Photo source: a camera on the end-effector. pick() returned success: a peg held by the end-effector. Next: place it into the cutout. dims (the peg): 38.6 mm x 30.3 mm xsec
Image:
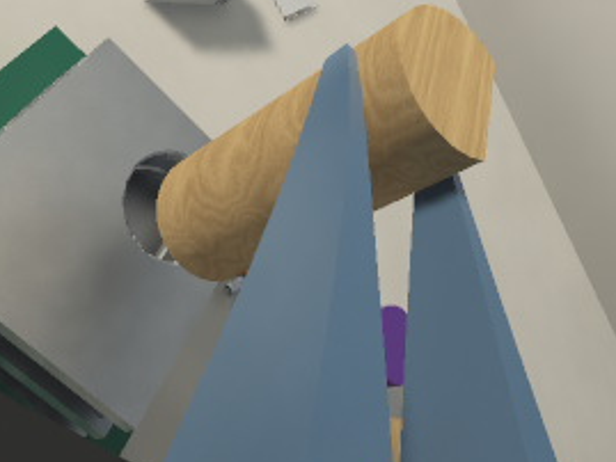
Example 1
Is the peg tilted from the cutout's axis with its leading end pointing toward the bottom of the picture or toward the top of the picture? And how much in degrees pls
Down, 2°

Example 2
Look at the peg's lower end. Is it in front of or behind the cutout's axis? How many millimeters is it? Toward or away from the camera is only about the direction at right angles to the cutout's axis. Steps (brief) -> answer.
Leading end at (215, 215), cutout at (176, 205)
Gap along the axis ≈ 38.9 mm
Pushed straight in, it lands at (143, 250)
Its miss has a component of 48.7 px toward the viewer
Scale that way ≈ 2.6 px/mm
Offset = 48.7 / 2.6 = 18.7 mm
Answer: In front, 18.7 mm

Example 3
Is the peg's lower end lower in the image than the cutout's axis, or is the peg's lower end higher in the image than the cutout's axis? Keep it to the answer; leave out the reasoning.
Lower

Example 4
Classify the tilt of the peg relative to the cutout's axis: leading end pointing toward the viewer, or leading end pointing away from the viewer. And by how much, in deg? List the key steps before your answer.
If it were straight, the peg would be seen about 40° from end-on
It's seen about 38° from end-on
Its tail end leans 40 - 38 = 2° toward the viewer, so its leading end points away from the viewer
Answer: Away, 2°

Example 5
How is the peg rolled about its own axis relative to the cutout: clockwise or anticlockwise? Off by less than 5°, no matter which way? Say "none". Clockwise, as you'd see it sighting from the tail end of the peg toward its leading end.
Anticlockwise
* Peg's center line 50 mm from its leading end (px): (324, 154)
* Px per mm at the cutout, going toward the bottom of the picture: 2.8
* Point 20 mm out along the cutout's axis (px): (210, 187)
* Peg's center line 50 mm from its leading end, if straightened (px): (331, 159)
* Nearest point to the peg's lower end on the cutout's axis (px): (246, 169)
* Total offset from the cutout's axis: 20.6 mm
